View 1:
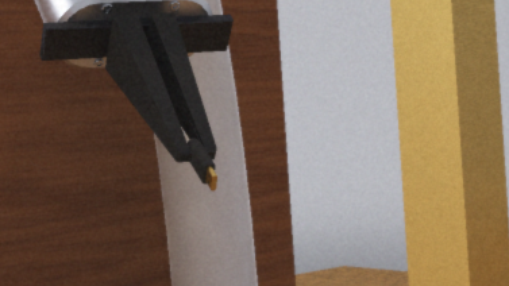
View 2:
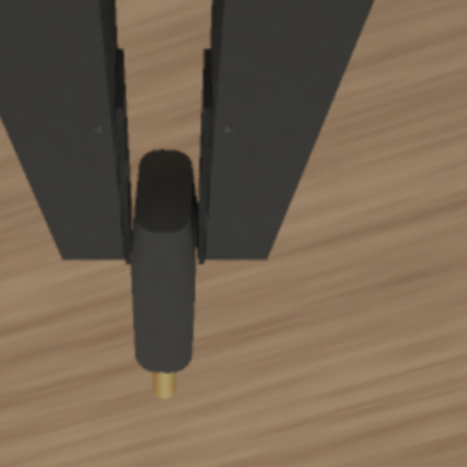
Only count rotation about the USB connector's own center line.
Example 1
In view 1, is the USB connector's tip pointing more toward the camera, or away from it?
Toward
